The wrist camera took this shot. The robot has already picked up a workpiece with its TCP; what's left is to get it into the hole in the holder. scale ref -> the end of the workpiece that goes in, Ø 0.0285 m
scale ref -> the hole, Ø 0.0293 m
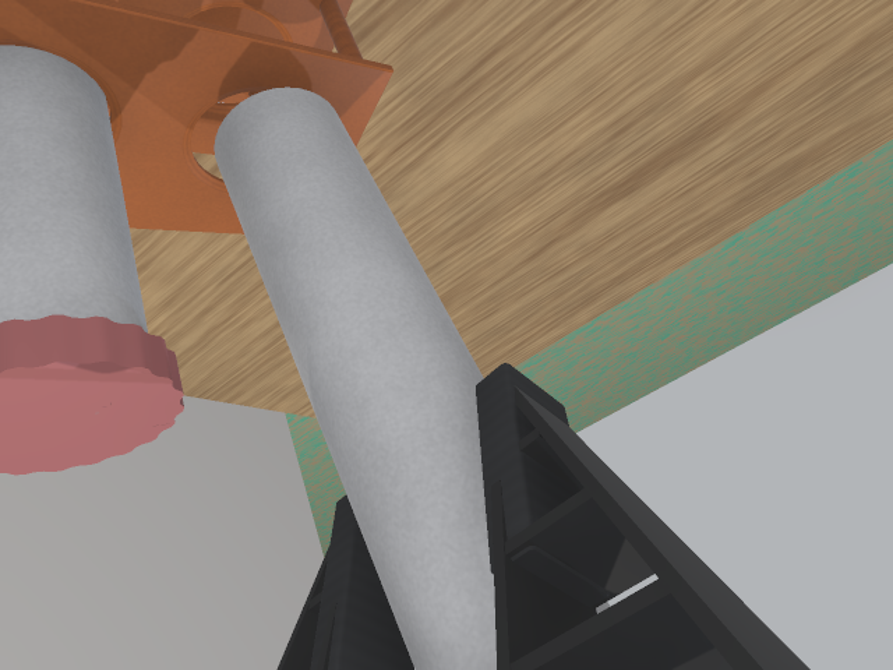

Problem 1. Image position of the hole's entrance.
[257, 145]

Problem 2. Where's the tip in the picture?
[279, 141]

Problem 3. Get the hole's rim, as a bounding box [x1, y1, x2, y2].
[191, 94, 318, 189]

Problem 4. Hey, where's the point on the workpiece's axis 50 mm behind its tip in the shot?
[360, 313]

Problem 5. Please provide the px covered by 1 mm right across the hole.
4.3

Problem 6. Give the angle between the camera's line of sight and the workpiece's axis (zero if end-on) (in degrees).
41 deg

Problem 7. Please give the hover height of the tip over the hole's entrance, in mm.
8.1 mm

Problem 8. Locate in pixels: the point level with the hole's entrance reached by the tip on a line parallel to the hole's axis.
[270, 116]

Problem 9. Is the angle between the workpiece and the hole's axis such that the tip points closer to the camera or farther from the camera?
Farther

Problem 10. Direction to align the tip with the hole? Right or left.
Left

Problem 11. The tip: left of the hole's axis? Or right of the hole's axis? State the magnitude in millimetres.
Right, 5.0 mm

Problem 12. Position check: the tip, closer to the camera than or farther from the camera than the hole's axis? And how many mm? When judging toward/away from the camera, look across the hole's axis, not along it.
Closer, 7.4 mm

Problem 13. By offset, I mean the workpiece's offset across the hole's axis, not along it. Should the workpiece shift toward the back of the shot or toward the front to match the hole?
Toward the back

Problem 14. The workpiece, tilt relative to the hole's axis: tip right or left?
Left

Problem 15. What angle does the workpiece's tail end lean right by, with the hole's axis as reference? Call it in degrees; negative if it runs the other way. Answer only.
5
